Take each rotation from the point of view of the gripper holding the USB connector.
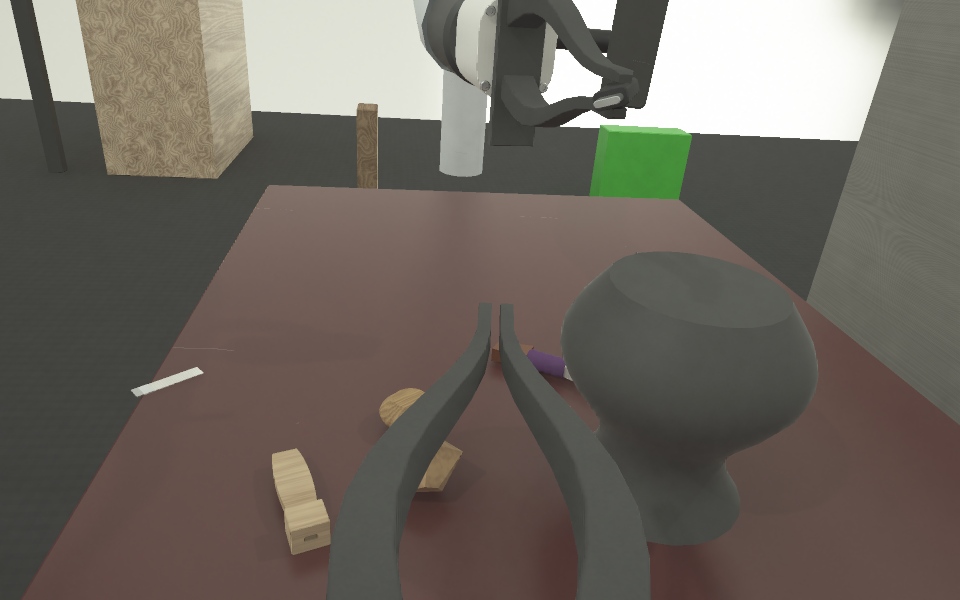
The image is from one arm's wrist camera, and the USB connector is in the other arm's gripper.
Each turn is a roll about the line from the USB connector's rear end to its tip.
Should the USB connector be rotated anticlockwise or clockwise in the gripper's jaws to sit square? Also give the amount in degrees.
20.3 degrees anticlockwise
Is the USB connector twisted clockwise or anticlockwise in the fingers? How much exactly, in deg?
20.3 degrees clockwise
